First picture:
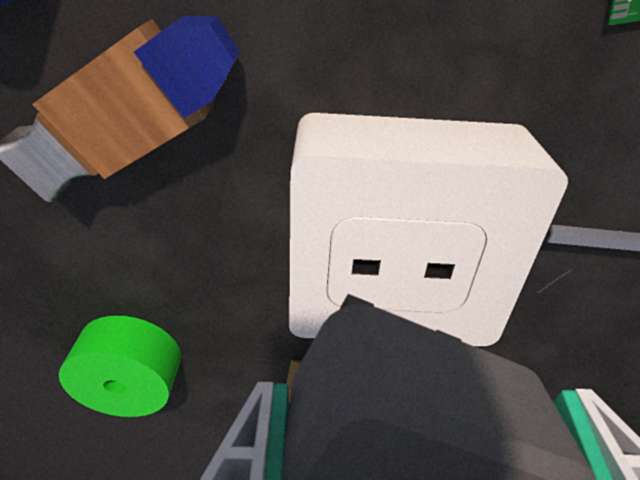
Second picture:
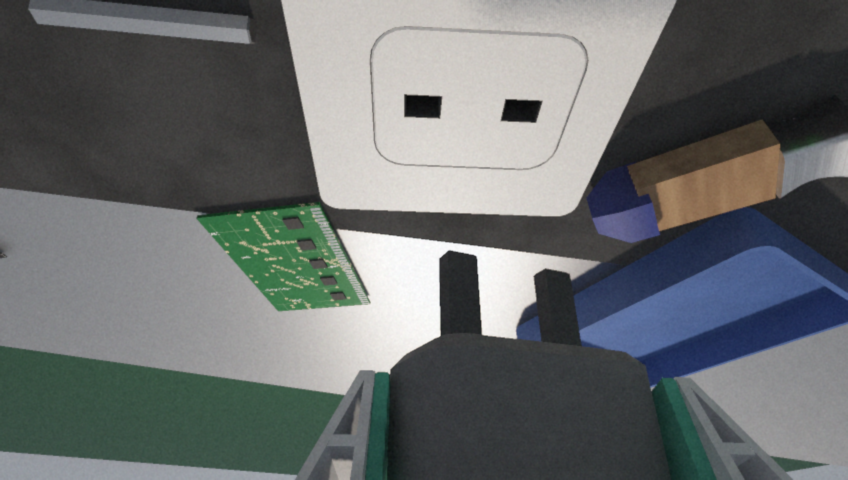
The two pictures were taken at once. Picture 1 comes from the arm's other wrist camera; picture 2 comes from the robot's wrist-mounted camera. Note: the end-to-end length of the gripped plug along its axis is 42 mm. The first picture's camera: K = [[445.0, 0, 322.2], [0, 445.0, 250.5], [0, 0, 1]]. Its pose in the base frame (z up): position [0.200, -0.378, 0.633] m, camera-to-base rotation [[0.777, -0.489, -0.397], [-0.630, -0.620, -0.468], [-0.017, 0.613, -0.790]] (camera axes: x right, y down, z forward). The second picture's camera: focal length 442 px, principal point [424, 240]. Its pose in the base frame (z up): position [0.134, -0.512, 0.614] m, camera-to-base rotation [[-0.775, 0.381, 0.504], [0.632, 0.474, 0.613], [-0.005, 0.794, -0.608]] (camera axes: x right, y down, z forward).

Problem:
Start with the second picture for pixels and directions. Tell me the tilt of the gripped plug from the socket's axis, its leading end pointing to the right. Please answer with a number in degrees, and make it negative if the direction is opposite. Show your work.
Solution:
Leading end at [506, 264]
30 mm back along its center line: [522, 427]
If it were straight, that would be at [527, 421]
The difference has a component of 5.1 px to the left
At about 6.24 px/mm, that's 5.1 / 6.24 = 0.8 mm
Its tail end leans asin(0.8 / 30) = 2° that way, so its leading end points to the right
=> +2

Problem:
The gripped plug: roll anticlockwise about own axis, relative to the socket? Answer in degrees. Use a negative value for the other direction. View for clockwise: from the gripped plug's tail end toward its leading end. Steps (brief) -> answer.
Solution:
Across its leading end, its midline runs from [442, 252] to [563, 274]
Matched to the socket, that would run from [435, 263] to [576, 265]
So it's rolled about 21° clockwise
=> -21

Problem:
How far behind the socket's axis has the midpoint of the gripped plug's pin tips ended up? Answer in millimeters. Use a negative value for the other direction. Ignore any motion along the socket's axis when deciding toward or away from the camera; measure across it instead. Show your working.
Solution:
The second picture: leading end at [506, 264], socket at [472, 108]
The first picture: leading end at [401, 322], socket at [402, 269]
Let g be the gap along the axis, d the offset away from the second picture's camera, and s the offset to the right in the second picture
s ≈ 3.3 mm
In the second picture it looks 30.4 mm out along the axis: 0.59 g + 0.8 d - 0.02 s = 30.4
In the first picture it looks 11.5 mm out along the axis: 0.66 g - 0.75 d - 0.04 s = 11.5
Solving: g = 33.1 mm, d = 13.6 mm
=> +13.6

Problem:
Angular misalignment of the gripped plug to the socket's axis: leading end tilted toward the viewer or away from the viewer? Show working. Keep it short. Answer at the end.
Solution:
If it were straight, the gripped plug would be seen about 56° from end-on
It's seen about 67° from end-on
Its tail end leans 67 - 56 = 11° away from the viewer, so its leading end points toward the viewer
=> Toward

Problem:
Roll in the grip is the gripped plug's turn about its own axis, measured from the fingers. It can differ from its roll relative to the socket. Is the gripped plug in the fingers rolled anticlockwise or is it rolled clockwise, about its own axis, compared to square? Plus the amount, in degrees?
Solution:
Clockwise, 23°
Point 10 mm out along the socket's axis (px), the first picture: [407, 292]
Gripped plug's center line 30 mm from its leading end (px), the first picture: [425, 432]
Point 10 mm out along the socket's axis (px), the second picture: [475, 138]
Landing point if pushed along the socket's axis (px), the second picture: [491, 152]
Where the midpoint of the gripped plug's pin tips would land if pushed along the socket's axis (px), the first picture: [386, 234]

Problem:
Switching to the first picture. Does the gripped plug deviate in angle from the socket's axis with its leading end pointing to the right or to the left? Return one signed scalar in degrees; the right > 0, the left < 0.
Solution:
-2

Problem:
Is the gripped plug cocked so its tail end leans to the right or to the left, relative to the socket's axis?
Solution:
Right
